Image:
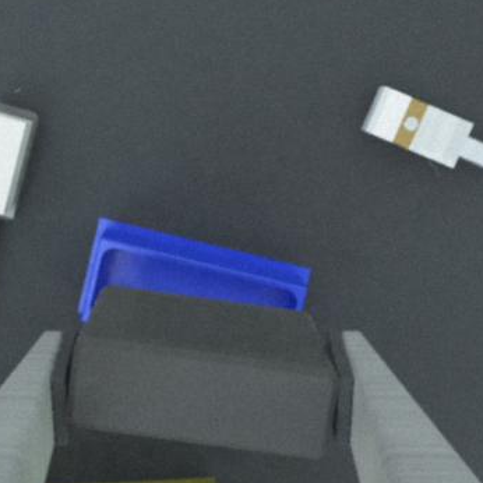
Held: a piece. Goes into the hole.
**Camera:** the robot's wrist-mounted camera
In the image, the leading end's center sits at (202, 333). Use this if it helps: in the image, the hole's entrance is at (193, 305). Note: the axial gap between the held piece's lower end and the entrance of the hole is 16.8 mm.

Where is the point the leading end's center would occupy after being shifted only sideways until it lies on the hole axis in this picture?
(193, 324)
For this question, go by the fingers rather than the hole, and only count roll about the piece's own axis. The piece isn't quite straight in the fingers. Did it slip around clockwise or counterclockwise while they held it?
It slipped around clockwise, 8 degrees.
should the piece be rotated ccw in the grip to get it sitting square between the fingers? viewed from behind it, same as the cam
yes
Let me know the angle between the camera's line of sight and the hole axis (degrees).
14
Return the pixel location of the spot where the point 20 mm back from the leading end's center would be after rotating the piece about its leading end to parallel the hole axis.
(202, 361)
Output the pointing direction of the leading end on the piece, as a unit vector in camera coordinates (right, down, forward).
[0.00, -0.16, 0.99]
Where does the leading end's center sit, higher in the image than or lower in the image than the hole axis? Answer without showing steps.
lower
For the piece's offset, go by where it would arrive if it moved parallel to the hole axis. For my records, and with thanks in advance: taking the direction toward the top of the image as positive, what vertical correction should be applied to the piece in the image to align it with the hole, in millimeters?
+1.9 mm
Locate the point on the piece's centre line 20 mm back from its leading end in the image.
(202, 361)
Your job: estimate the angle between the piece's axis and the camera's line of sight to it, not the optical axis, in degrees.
15
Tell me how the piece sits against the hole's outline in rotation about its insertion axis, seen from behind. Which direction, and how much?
Counterclockwise, 6 degrees
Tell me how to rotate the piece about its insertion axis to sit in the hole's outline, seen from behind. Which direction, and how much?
Clockwise, 6 degrees
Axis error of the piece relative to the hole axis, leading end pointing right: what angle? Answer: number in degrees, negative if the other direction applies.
0
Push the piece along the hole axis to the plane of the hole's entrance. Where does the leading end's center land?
(202, 313)
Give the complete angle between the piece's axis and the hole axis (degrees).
0
